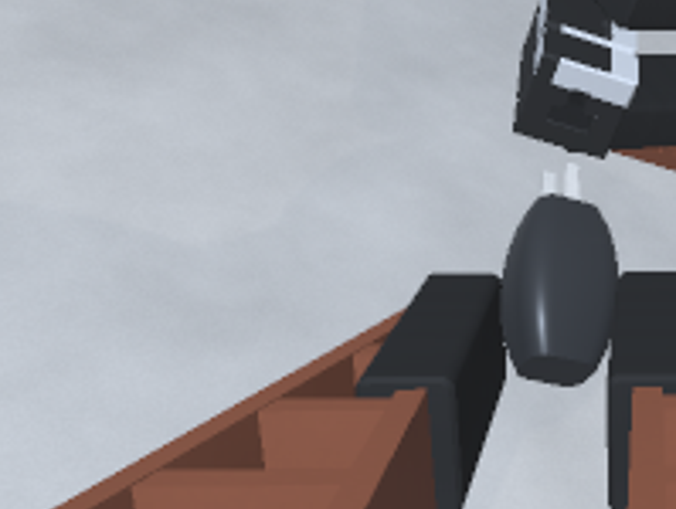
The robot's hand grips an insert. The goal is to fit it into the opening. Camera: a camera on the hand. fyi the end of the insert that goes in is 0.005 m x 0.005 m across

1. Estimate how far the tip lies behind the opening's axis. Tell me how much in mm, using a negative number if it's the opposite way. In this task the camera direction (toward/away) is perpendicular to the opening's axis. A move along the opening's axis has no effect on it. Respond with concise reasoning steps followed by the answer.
Tip at (564, 172), opening at (574, 109)
Gap along the axis ≈ 12.0 mm
Pushed straight in, it lands at (566, 119)
Its miss has a component of 10.6 px away from the viewer
Scale that way ≈ 6.34 px/mm
Offset = 10.6 / 6.34 = 1.7 mm
Answer: +1.7
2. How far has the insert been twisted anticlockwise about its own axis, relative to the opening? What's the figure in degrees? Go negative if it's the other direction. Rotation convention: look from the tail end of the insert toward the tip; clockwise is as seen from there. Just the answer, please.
-7
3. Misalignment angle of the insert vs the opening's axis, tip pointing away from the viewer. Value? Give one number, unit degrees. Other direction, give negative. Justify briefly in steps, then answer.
Tip at (564, 172)
20 mm back along its center line: (558, 314)
If it were straight, that would be at (559, 278)
The difference has a component of 42.2 px away from the viewer
At about 6.42 px/mm, that's 42.2 / 6.42 = 6.6 mm
Its tail end leans asin(6.6 / 20) = 19° that way, so its tip points toward the viewer
Answer: -19
